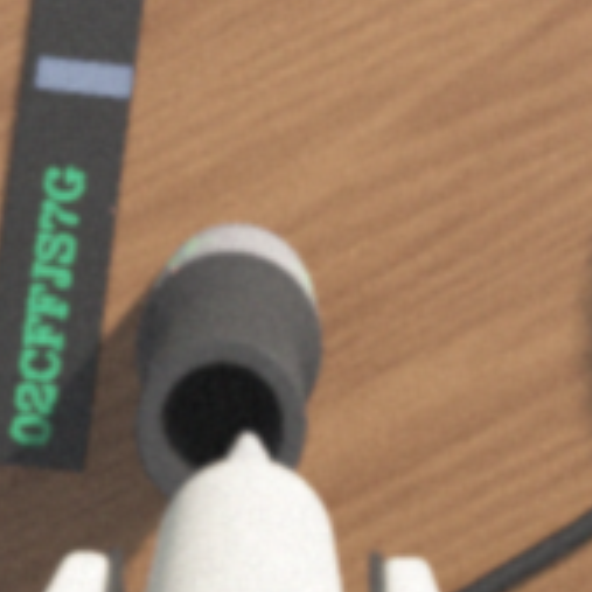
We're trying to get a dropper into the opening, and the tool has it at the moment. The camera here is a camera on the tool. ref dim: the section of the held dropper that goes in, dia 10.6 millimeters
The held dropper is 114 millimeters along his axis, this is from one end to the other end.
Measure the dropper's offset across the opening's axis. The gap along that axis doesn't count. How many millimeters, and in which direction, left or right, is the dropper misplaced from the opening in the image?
3 mm, right
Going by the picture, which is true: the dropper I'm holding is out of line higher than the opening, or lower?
lower
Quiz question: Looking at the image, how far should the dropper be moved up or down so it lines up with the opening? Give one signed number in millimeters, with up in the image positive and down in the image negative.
+1 mm
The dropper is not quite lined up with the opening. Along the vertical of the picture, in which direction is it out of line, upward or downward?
Downward
